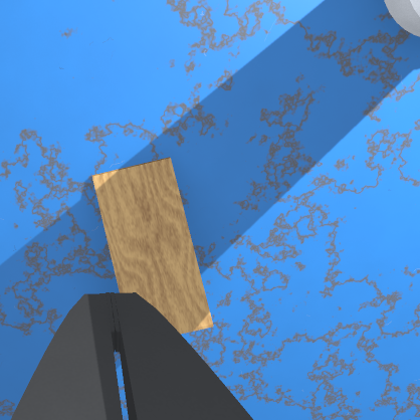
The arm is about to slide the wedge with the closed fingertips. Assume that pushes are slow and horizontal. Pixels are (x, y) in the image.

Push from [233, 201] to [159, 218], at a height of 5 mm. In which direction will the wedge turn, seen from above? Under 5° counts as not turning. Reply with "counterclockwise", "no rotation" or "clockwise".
counterclockwise
